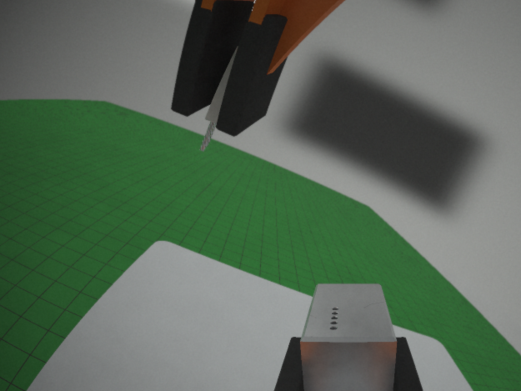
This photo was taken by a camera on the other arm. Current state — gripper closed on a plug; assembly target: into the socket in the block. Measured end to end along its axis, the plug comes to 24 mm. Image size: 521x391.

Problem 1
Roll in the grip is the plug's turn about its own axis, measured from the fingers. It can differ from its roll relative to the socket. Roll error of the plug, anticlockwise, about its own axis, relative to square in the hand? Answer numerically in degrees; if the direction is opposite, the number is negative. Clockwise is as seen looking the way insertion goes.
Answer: 21
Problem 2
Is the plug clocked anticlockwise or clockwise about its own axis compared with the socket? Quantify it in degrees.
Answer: anticlockwise, 21°
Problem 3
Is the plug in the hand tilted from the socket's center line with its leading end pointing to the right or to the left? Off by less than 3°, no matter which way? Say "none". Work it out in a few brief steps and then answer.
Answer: Leading end at [204, 145]
10 mm back along its center line: [220, 106]
If it were straight, that would be at [205, 105]
The difference has a component of 17.0 px to the right
At about 4.17 px/mm, that's 17.0 / 4.17 = 4.1 mm
Its tail end leans asin(4.1 / 10) = 24° that way, so its leading end points to the left
=> left
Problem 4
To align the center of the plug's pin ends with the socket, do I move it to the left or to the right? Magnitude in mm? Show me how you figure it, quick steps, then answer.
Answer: Leading end at [204, 145], socket at [334, 317]
Gap along the axis ≈ 39.6 mm
Pushed straight in, it lands at [217, 304]
Its miss has a component of 115.4 px to the left
Scale that way ≈ 4.16 px/mm
Offset = 115.4 / 4.16 = 27.7 mm
=> right, 27.7 mm
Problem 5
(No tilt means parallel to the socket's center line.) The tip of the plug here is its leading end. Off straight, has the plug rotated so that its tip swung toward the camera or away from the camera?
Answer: Away from the camera
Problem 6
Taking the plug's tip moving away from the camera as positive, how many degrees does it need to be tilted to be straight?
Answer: -17°
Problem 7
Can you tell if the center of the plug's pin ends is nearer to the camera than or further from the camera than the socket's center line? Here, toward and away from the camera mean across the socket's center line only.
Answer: further
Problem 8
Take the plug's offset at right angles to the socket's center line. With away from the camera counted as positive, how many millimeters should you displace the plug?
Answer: -14.2 mm
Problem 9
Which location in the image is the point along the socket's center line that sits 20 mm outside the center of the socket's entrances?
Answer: [333, 228]
